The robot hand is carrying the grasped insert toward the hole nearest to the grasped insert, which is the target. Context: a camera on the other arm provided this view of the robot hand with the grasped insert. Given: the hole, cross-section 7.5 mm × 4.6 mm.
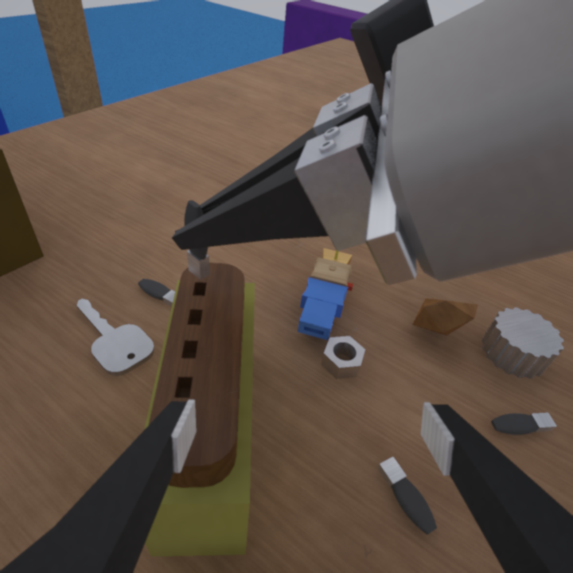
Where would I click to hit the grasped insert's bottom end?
(199, 272)
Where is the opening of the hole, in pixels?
(199, 288)
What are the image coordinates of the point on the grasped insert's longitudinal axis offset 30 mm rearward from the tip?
(194, 204)
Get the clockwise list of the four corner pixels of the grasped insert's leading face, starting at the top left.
(188, 270), (198, 265), (210, 275), (200, 280)
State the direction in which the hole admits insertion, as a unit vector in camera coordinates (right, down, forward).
[-0.09, 0.73, 0.68]
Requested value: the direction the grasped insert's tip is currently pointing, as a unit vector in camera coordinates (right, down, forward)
[-0.08, 0.73, 0.68]
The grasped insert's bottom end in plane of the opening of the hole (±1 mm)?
no
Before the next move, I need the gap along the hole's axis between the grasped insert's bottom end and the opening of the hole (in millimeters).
6 mm
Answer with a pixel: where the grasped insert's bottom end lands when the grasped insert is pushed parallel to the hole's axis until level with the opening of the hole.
(200, 285)
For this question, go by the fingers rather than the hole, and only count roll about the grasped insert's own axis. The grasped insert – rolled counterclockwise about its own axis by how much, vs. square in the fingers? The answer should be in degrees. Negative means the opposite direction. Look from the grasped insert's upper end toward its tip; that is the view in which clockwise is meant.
-32
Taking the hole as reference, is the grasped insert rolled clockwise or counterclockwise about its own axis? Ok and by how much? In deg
counterclockwise, 44°
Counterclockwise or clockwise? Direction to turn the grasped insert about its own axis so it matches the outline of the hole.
clockwise
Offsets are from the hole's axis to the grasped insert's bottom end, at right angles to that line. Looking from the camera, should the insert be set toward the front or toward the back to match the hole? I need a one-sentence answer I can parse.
It should be set toward the front.
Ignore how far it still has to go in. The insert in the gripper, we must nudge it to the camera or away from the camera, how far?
To the camera, 2 mm.
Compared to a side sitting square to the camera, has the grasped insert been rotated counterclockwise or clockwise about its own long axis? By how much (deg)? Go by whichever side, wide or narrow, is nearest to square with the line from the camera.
counterclockwise, 35°
